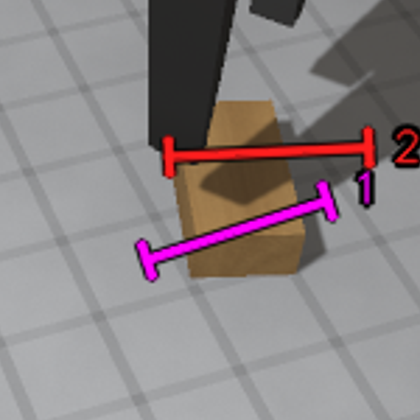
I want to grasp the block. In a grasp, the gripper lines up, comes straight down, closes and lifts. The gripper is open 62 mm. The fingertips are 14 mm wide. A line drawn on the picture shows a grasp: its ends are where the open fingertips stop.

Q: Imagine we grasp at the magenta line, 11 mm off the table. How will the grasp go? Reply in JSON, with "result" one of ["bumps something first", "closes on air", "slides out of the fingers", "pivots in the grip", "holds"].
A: {"result": "holds"}
